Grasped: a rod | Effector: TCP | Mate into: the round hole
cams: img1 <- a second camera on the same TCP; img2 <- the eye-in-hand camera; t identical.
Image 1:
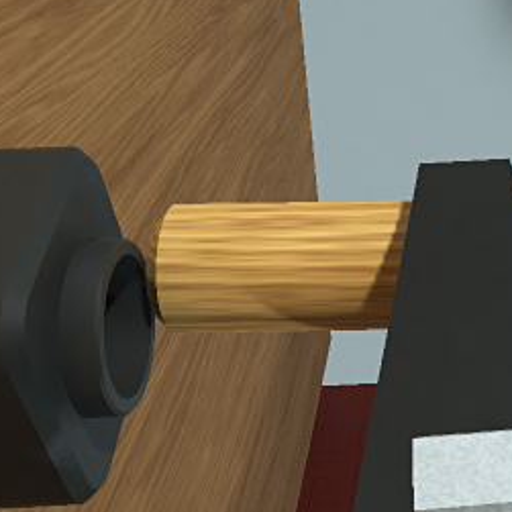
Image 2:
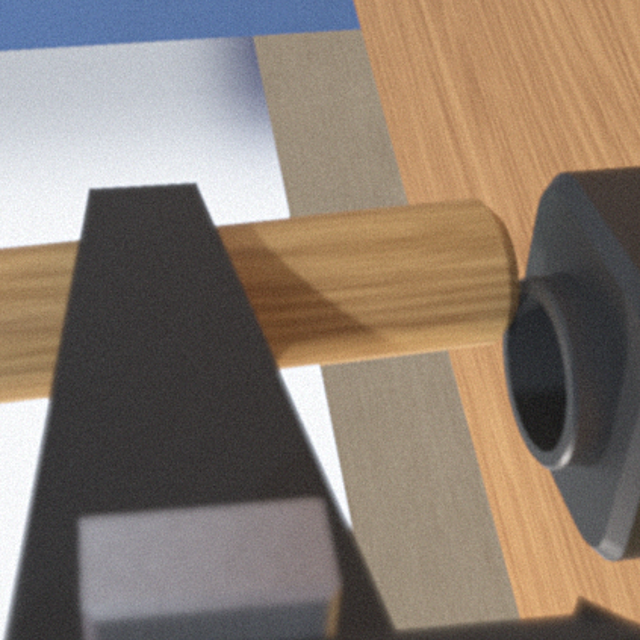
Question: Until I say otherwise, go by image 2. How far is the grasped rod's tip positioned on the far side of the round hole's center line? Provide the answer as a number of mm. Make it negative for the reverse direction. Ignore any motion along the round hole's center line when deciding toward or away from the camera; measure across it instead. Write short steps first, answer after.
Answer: Image 2: leading end at [496, 268], round hole at [535, 372]
Image 1: leading end at [162, 268], round hole at [129, 325]
Let g be the gap along the axis, d the offset away from image 2's camera, and s the offset downward in image 2
s ≈ -12.1 mm
In image 2 it looks 2.8 mm out along the axis: 0.94 g + 0.35 d + 0.02 s = 2.8
In image 1 it looks -7.5 mm across the axis (down is positive): -1.0 d + 0.01 s = -7.5
Solving: g = 0.5 mm, d = 7.4 mm
Answer: 7.4
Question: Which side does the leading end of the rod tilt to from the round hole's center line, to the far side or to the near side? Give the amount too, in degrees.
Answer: Far side, 2°
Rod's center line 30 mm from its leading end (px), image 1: [386, 265]
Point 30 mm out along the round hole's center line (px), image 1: [377, 314]
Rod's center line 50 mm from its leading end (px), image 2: [72, 317]
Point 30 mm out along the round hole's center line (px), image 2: [268, 398]
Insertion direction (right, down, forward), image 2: [0.99, -0.08, 0.12]
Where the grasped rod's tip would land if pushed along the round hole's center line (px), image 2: [500, 268]
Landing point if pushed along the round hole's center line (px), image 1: [159, 268]
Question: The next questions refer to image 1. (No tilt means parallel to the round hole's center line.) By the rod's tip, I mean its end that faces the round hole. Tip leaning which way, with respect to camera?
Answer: Away from the camera.
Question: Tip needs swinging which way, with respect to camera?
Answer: Toward the camera.
